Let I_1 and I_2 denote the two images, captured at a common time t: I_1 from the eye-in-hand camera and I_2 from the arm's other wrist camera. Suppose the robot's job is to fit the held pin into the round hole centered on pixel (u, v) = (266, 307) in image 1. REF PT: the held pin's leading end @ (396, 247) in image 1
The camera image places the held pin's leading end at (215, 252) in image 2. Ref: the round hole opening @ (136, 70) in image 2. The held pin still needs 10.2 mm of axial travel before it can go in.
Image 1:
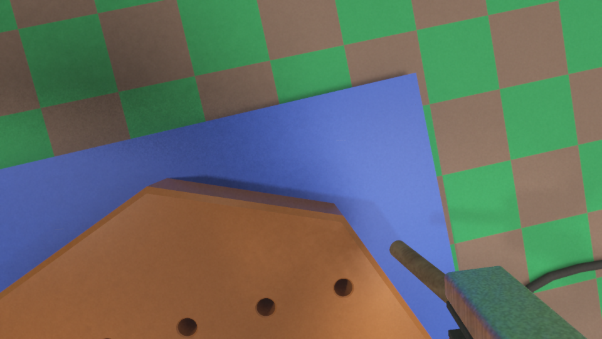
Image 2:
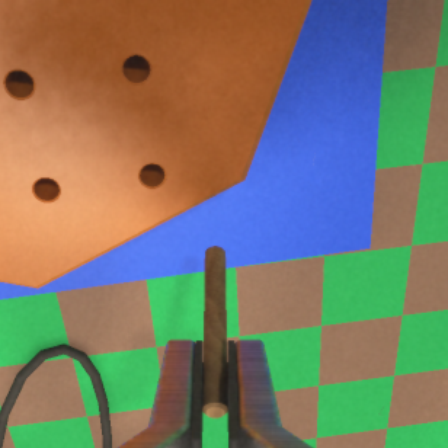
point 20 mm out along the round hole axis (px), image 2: (141, 106)
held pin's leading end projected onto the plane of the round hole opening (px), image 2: (210, 230)
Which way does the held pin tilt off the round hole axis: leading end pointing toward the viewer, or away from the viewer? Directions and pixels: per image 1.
toward
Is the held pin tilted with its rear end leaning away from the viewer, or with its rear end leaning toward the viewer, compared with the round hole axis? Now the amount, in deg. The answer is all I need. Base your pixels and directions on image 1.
9° away
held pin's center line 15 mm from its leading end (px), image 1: (424, 270)
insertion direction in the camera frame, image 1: [-0.06, -0.09, 0.99]
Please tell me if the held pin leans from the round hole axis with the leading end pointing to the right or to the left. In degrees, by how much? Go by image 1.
8° left
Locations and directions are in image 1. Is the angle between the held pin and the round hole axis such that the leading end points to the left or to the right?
left
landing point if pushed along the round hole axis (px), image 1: (386, 238)
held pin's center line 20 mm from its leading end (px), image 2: (215, 312)
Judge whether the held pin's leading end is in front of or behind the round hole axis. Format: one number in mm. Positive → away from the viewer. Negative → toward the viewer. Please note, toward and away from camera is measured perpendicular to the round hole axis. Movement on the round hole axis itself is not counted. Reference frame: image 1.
-8.9
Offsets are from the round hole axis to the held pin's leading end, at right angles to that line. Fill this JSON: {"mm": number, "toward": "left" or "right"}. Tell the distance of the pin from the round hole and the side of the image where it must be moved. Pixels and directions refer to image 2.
{"mm": 9.8, "toward": "left"}
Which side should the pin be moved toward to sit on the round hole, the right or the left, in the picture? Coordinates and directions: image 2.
left
